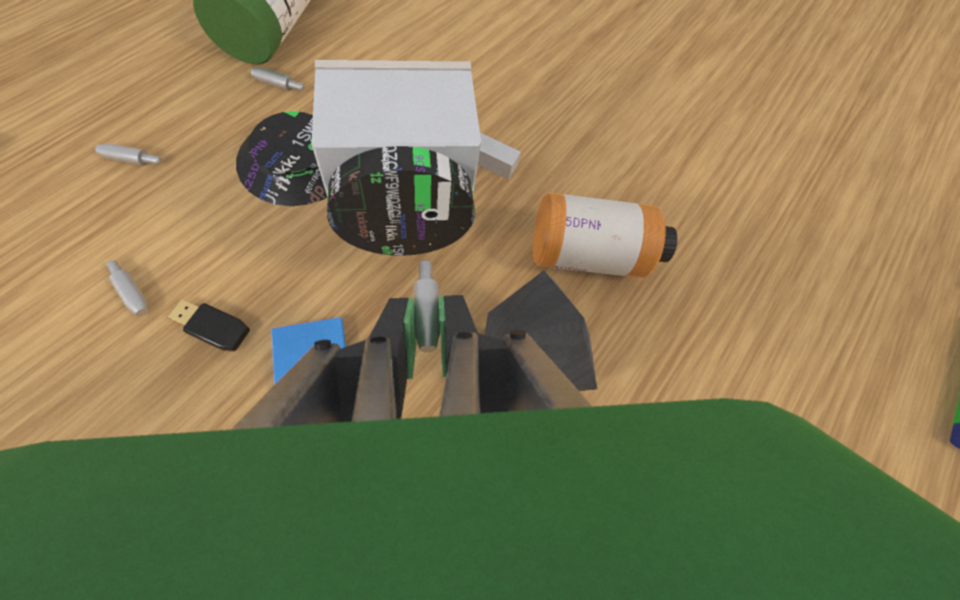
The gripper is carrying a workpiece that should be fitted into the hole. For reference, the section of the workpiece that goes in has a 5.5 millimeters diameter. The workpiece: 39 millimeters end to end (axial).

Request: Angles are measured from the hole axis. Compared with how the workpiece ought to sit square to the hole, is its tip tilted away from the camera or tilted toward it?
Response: Away from the camera
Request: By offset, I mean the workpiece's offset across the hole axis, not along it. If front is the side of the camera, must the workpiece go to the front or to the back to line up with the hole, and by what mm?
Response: To the back, 3.2 mm.
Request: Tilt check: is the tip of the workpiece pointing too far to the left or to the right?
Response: right
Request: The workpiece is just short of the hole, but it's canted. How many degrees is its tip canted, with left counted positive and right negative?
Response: -2°
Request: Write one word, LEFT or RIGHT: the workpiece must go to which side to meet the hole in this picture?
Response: RIGHT
